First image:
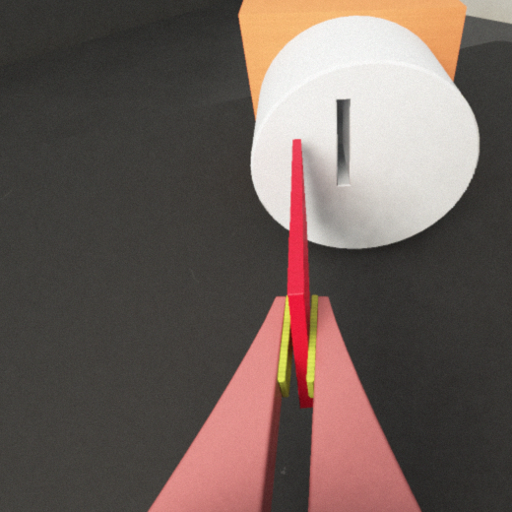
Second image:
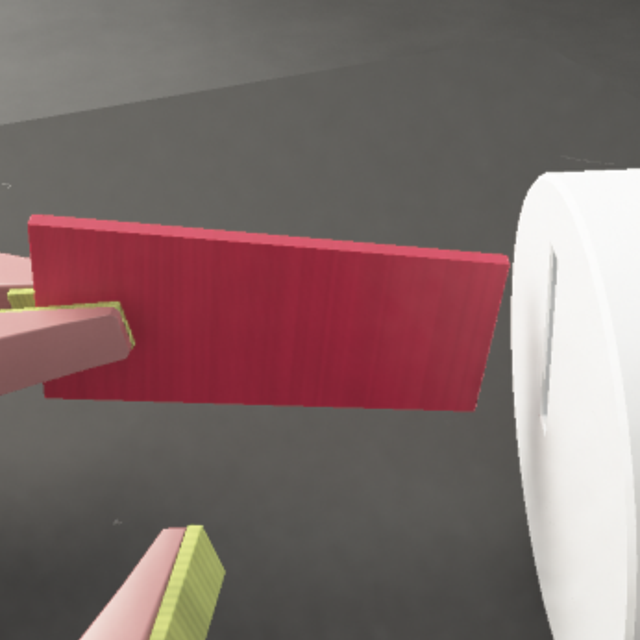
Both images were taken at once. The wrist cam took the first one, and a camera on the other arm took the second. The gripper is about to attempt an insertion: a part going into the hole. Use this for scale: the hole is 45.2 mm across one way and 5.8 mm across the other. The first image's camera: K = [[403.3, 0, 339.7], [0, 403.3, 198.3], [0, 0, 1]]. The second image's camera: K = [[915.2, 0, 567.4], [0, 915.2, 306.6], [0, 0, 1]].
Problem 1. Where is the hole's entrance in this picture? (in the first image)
[343, 146]
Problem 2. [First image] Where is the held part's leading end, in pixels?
[300, 183]
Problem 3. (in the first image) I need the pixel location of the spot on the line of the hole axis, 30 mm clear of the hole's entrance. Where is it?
[350, 187]
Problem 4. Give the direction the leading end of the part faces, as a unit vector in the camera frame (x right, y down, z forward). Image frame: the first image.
[-0.09, -0.50, 0.86]
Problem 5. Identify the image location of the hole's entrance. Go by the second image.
[548, 344]
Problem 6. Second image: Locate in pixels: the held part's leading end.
[490, 337]
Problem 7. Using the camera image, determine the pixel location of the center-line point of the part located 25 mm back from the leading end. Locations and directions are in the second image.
[381, 331]
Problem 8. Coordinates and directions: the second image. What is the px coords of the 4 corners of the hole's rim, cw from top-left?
[551, 245], [557, 261], [545, 433], [540, 415]
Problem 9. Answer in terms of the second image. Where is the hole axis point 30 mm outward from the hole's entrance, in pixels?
[402, 356]
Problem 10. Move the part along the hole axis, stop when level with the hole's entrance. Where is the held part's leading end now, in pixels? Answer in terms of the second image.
[527, 334]
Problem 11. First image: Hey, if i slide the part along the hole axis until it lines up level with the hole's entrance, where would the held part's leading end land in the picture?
[299, 171]
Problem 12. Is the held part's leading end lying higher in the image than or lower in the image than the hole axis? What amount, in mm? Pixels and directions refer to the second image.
2.7 mm higher
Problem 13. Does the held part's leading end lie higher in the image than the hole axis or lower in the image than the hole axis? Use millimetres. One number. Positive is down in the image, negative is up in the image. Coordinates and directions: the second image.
-2.7
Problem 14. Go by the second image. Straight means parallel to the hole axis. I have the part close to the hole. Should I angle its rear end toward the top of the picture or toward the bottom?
Bottom
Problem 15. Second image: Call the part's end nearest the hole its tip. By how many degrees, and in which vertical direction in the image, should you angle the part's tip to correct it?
8° up
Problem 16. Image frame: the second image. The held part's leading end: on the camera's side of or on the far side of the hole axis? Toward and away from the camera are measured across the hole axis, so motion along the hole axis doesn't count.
Far side
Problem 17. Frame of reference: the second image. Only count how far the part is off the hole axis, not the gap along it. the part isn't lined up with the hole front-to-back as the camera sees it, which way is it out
back, away from the camera
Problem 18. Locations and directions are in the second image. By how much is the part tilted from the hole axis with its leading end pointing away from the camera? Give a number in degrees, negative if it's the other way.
+6
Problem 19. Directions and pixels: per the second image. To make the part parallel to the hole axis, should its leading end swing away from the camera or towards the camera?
Towards
